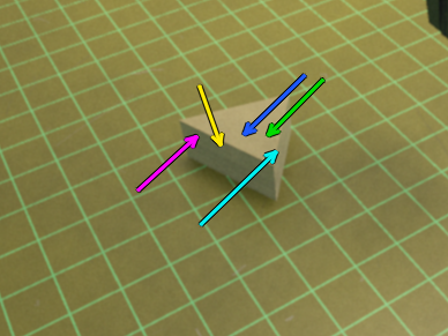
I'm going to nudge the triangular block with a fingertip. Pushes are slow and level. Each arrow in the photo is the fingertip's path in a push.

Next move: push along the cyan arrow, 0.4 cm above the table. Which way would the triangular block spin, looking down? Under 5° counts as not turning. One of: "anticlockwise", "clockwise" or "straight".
anticlockwise
